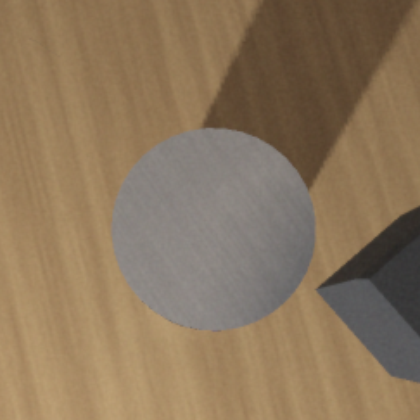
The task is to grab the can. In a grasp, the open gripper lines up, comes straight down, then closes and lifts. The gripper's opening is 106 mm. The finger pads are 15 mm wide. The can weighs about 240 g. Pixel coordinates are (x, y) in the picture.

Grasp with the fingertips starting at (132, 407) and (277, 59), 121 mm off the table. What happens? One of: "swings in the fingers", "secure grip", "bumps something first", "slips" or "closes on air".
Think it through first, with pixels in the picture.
Way in: clear.
The fingers overlap it by 13 mm from their tips.
Width at the pads: 52 mm
Once gripped, the pads press on it head-on.
Weight: about 240 g
Center of mass: (203, 255), 2 mm horizontally from the middle of where it's gripped
The pads can hold that.
Answer: secure grip
